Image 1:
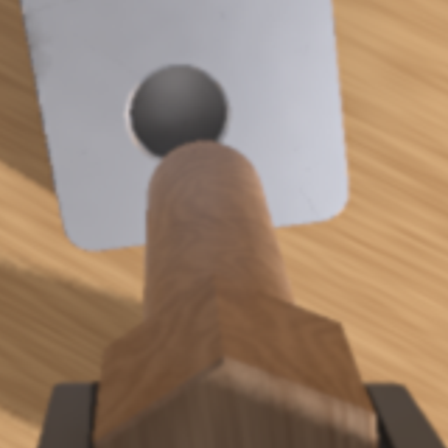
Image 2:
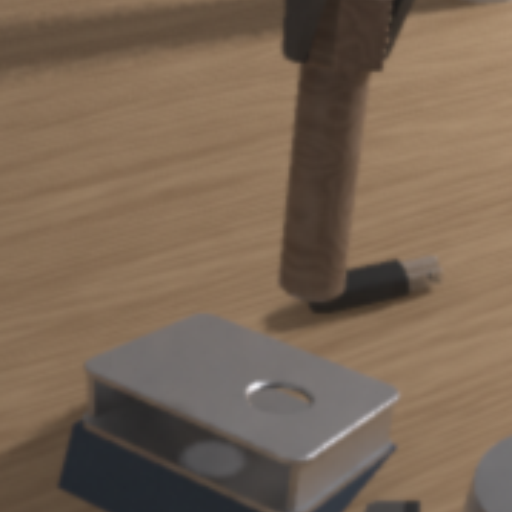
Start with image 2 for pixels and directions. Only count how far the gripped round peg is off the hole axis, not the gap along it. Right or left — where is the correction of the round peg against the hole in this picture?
Left
